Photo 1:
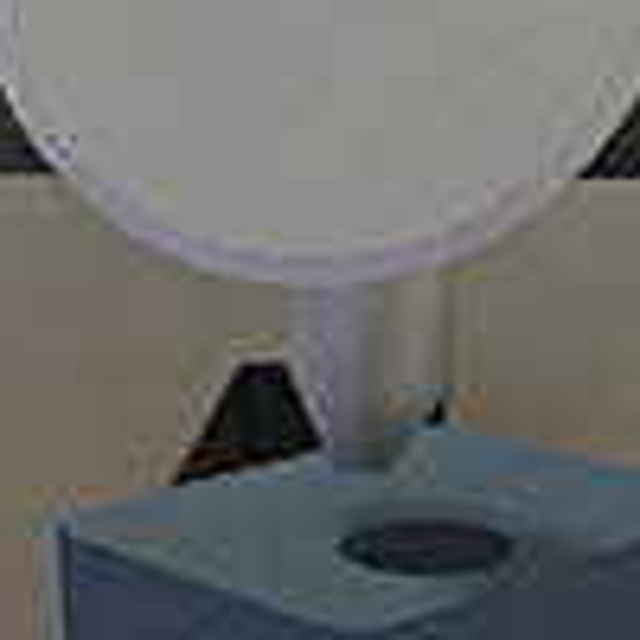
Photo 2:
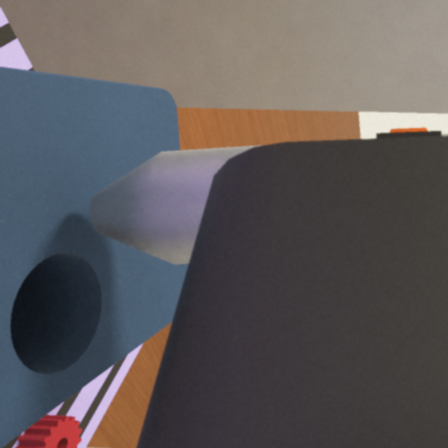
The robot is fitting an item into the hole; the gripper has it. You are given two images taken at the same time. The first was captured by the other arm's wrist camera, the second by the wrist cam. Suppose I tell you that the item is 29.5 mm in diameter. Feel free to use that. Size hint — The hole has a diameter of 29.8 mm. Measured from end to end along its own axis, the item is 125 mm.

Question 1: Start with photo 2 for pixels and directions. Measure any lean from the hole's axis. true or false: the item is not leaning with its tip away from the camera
true
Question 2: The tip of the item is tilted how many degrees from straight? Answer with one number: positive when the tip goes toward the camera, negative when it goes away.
+9°
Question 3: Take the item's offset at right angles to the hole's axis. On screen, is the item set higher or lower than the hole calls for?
higher
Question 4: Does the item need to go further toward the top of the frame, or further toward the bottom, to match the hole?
Further toward the bottom
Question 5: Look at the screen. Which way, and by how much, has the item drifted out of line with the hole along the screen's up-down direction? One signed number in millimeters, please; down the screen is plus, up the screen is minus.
-25 mm
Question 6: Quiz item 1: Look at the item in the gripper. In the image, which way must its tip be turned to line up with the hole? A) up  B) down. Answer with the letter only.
A
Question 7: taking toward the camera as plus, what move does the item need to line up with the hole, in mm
+1 mm
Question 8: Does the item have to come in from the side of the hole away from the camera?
Yes
